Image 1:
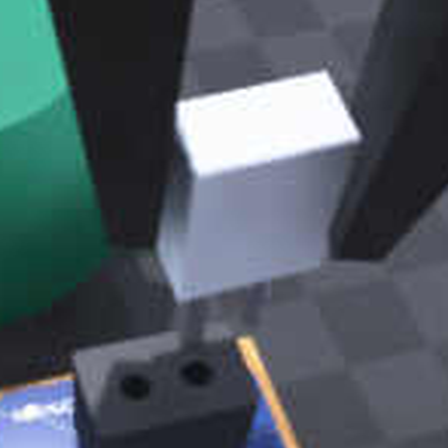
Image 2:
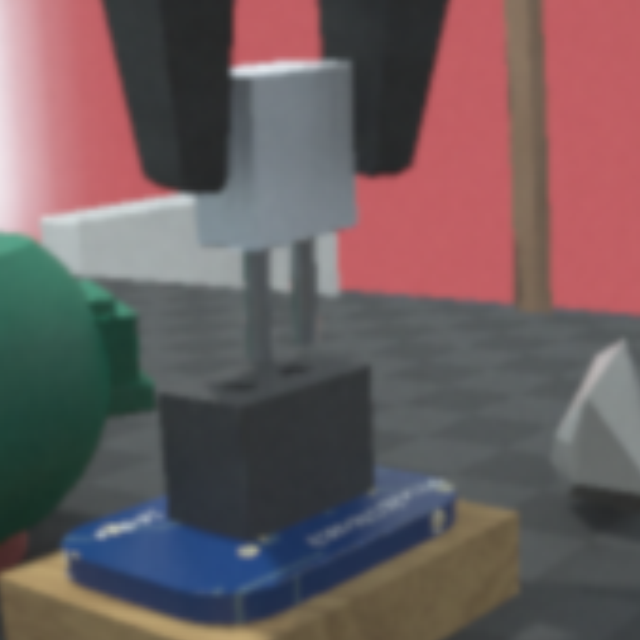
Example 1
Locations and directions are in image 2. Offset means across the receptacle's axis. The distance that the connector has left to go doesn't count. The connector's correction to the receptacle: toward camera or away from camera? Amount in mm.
Toward camera, 10.3 mm.
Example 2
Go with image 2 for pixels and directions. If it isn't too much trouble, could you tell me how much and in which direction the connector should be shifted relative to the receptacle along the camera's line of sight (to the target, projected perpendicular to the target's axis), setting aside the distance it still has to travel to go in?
10.3 mm toward the camera
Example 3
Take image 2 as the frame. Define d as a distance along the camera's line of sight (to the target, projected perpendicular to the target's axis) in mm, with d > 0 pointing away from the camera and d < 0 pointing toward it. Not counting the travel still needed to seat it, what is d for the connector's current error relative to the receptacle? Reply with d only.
10.3
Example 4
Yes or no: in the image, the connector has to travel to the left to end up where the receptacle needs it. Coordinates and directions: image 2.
Yes
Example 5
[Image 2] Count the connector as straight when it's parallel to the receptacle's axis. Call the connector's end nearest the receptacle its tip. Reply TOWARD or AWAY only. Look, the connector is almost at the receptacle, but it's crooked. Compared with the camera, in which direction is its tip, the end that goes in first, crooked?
AWAY
